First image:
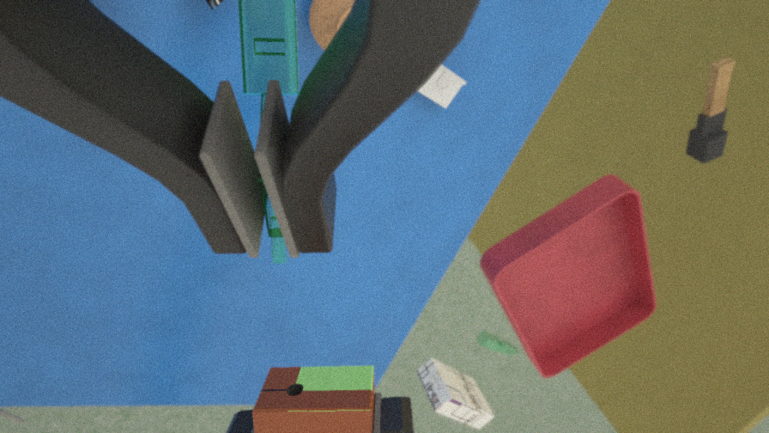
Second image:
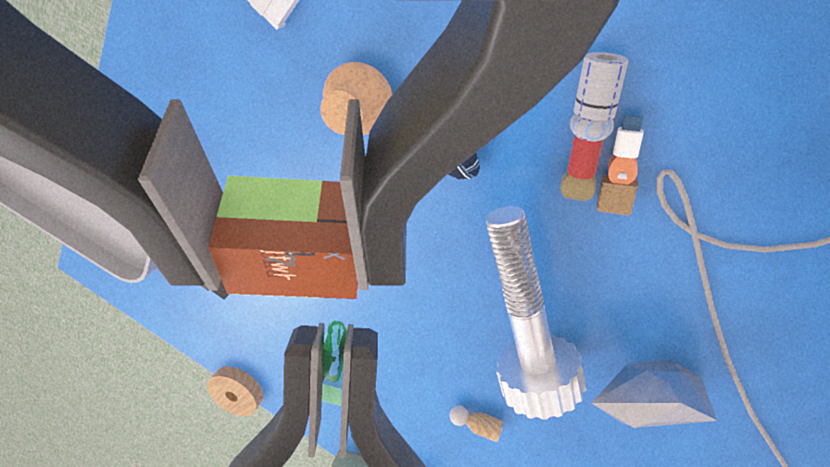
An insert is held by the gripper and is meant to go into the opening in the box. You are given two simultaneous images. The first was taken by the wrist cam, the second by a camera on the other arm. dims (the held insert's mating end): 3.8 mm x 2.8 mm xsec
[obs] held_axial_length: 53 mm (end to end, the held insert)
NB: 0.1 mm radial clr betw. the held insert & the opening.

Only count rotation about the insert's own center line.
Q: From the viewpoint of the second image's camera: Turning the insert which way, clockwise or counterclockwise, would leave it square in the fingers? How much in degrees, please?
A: counterclockwise, 12 degrees
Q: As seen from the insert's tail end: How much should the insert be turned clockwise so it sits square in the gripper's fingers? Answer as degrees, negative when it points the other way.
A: 12
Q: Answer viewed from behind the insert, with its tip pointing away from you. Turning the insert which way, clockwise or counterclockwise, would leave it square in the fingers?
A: clockwise
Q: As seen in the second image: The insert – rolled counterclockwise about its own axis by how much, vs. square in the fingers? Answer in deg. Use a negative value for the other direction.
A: -12
